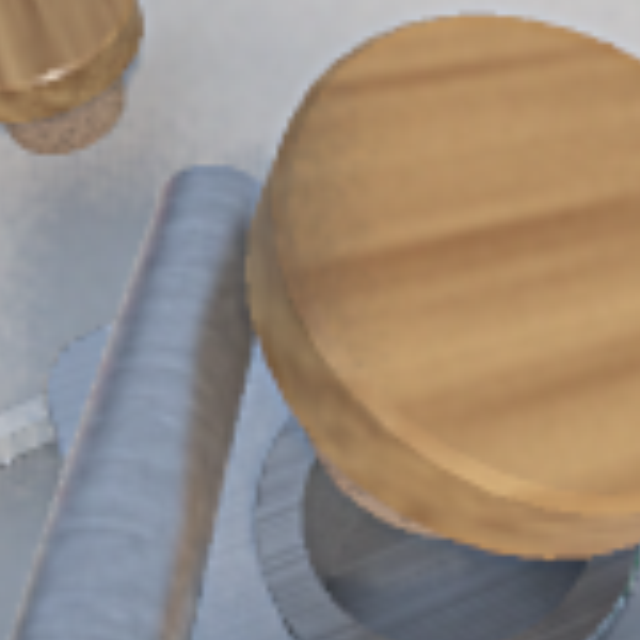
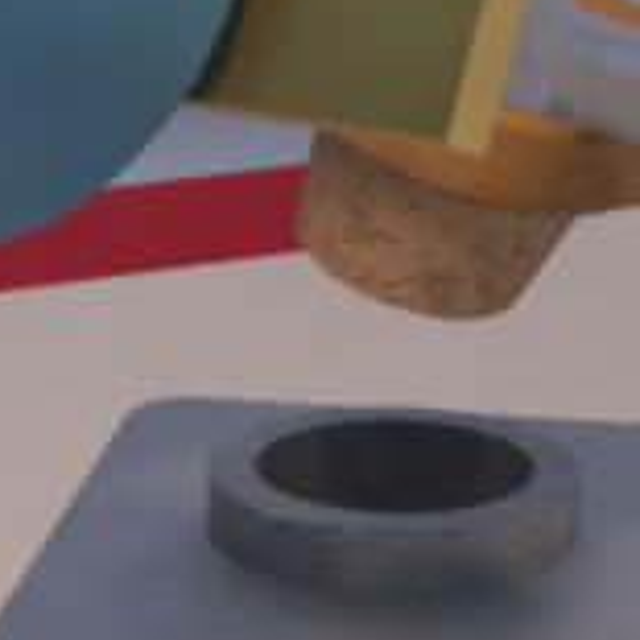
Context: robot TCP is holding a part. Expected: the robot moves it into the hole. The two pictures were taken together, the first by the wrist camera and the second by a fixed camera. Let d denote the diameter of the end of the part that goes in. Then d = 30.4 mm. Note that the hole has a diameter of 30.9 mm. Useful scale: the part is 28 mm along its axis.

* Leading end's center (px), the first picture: [438, 401]
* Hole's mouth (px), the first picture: [448, 508]
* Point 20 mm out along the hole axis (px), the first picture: [440, 425]
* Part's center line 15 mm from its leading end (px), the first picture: [499, 321]
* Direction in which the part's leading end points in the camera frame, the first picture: [-0.33, 0.56, 0.76]
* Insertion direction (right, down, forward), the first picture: [0.03, 0.59, 0.81]
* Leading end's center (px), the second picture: [407, 254]
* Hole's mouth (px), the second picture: [393, 465]
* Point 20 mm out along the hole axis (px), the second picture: [404, 295]
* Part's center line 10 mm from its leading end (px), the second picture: [442, 176]
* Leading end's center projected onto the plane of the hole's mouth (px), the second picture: [394, 464]
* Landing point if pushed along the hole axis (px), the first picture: [448, 507]
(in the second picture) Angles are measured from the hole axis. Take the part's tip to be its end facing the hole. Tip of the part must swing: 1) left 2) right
2
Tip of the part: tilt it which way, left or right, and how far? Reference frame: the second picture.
18° to the right
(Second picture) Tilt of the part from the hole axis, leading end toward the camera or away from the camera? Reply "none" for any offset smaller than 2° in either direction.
Away
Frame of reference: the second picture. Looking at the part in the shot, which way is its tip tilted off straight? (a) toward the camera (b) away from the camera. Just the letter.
b
